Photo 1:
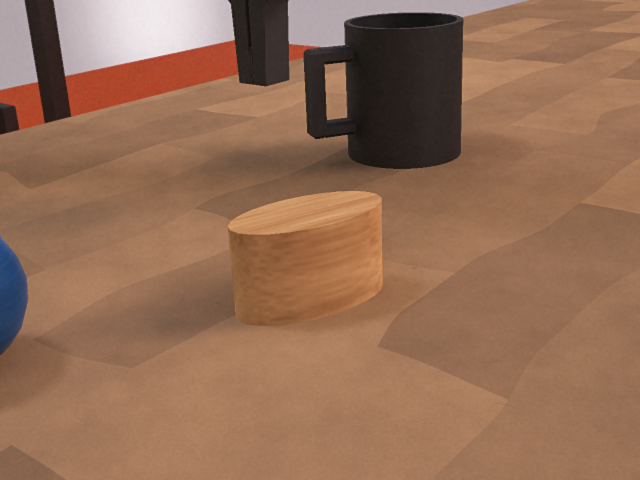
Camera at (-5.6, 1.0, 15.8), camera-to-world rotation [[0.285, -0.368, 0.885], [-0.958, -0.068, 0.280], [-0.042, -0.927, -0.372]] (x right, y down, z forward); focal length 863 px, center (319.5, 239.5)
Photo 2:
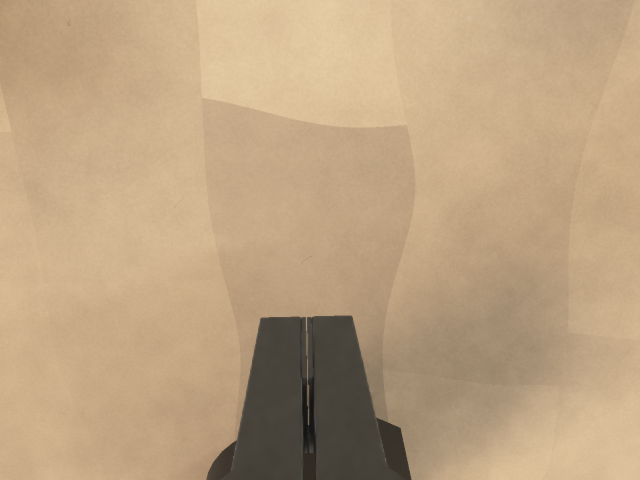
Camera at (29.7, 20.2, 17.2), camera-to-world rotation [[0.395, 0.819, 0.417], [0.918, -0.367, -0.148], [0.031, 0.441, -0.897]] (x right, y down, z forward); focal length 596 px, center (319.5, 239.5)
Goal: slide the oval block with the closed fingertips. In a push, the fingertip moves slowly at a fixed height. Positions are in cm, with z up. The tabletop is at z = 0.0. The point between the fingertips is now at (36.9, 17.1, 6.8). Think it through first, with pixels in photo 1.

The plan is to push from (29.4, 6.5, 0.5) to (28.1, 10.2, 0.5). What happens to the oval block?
Center of mass: (309, 255)
Path: (439, 261) to (353, 266)
Looking along the push, its line passes 1.9 cm right of the center of mass.
Pushing on the right turns it counterclockwise.
Answer: It slides, and turns counterclockwise by about 25° (seen from above).
